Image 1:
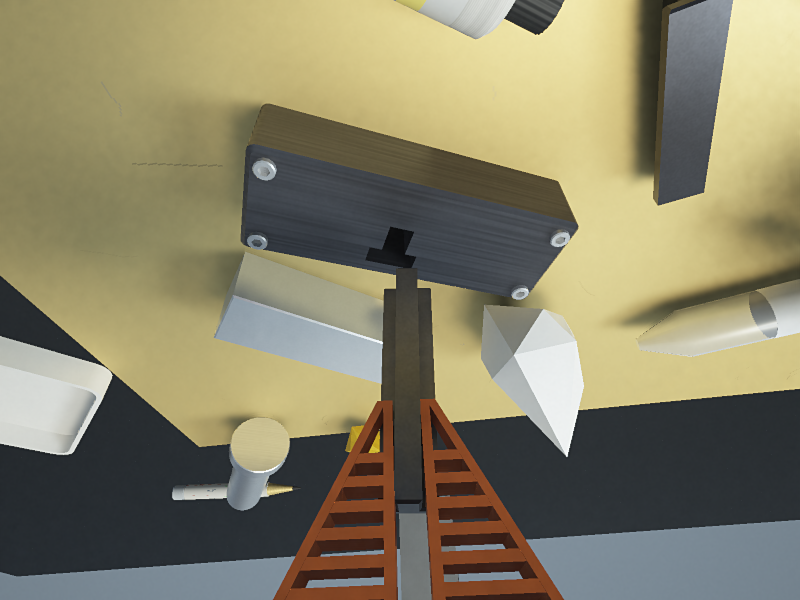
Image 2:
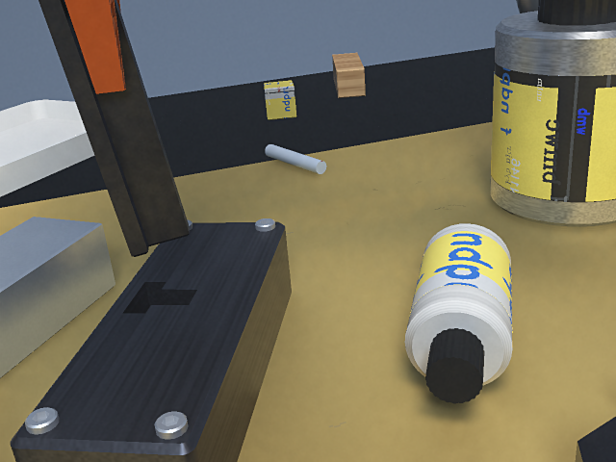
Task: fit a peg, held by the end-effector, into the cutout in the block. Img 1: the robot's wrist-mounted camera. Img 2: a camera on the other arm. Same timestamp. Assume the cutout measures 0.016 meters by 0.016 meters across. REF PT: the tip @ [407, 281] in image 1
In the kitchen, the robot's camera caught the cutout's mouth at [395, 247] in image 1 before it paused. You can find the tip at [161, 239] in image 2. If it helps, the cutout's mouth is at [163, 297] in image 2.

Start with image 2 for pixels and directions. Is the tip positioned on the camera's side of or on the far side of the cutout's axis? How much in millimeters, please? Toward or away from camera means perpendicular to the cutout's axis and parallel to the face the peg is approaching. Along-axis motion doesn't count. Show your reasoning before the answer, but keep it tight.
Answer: Image 2: tip at [161, 239], cutout at [163, 297]
Image 1: tip at [407, 281], cutout at [395, 247]
Let g be the gap along the axis, d the offset away from image 2's camera, and s the offset to the right in image 2
s ≈ 2.2 mm
In image 2 it looks 13.8 mm out along the axis: 0.88 g + 0.47 d = 13.8
In image 1 it looks 3.2 mm across the axis (right is positive): -1.0 d - 0.09 s = 3.2
Solving: g = 17.5 mm, d = -3.4 mm
=> camera's side, 3.4 mm
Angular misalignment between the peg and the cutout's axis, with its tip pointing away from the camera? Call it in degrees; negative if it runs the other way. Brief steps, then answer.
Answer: Tip at [161, 239]
30 mm back along its center line: [122, 122]
If it were straight, that would be at [140, 120]
The difference has a component of 1.6 px away from the camera
At about 1.09 px/mm, that's 1.6 / 1.09 = 1.5 mm
Its back end leans asin(1.5 / 30) = 3° that way, so its tip points towards the camera
=> -3
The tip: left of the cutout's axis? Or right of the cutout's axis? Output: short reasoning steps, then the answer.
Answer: Tip at [161, 239], cutout at [163, 297]
Gap along the axis ≈ 17.5 mm
Pushed straight in, it lands at [173, 301]
Its miss has a component of 8.7 px right
Scale that way ≈ 3.98 px/mm
Offset = 8.7 / 3.98 = 2.2 mm
=> right
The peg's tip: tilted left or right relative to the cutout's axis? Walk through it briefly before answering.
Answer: Tip at [161, 239]
30 mm back along its center line: [122, 122]
If it were straight, that would be at [140, 120]
The difference has a component of 18.1 px left
At about 4.51 px/mm, that's 18.1 / 4.51 = 4.0 mm
Its back end leans asin(4.0 / 30) = 8° that way, so its tip points right
=> right
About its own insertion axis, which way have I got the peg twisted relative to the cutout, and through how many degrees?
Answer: Counterclockwise, through 19 degrees.
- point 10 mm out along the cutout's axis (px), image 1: [395, 269]
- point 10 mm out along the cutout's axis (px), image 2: [157, 262]
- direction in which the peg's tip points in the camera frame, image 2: [0.22, 0.89, 0.40]
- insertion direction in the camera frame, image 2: [0.08, 0.91, 0.42]
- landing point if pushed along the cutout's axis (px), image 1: [404, 241]
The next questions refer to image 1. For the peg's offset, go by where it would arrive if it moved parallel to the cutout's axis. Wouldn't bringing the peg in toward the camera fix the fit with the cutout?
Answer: No
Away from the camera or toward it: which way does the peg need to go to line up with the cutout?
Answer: away
